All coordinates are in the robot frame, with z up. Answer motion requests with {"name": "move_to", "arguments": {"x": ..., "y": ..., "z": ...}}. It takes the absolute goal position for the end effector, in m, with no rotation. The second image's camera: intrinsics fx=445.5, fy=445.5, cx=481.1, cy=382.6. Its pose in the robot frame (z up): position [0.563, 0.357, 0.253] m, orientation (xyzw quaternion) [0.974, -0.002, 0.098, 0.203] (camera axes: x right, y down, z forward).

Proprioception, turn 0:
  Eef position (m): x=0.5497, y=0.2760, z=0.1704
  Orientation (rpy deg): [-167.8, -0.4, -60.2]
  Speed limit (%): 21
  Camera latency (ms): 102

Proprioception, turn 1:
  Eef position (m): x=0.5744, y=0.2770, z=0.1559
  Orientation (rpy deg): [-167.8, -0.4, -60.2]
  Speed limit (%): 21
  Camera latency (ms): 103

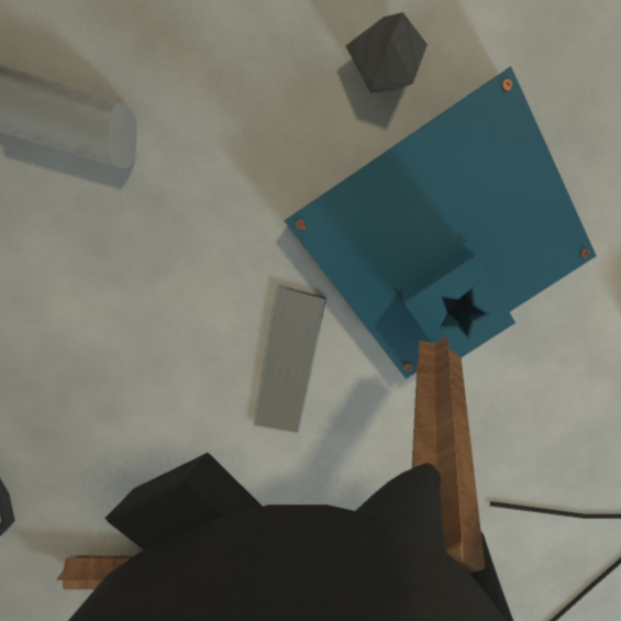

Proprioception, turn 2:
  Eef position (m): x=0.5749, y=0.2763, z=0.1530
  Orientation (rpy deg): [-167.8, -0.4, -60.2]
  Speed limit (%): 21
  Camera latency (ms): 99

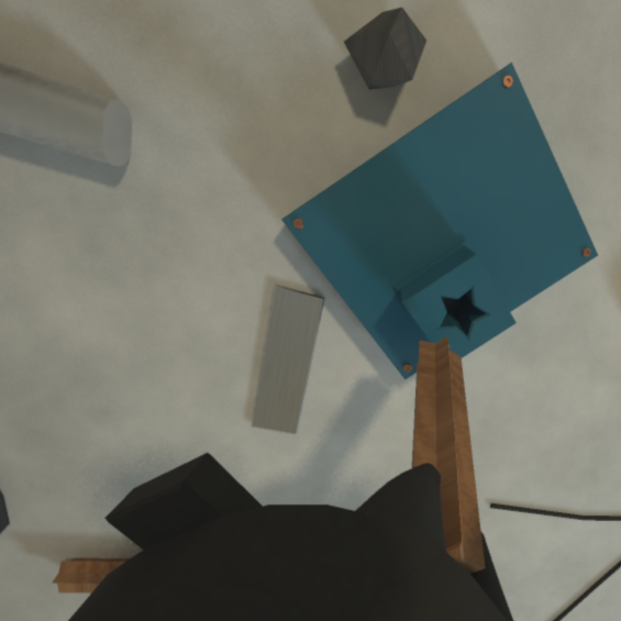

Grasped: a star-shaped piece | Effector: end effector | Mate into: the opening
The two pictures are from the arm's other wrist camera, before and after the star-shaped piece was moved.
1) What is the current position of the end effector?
x=0.5749, y=0.2763, z=0.1530
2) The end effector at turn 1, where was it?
x=0.5744, y=0.2770, z=0.1559
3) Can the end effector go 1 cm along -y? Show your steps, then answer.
Now at x=0.5749, y=0.2763, z=0.1530
Move by x=0.0000, y=-0.0100, z=0.0000
x: 0.5749 + 0.0000 = 0.5749
y: 0.2763 - 0.0100 = 0.2663
z: 0.1530 + 0.0000 = 0.1530
=> {"name": "move_to", "arguments": {"x": 0.5749, "y": 0.2663, "z": 0.1530}}
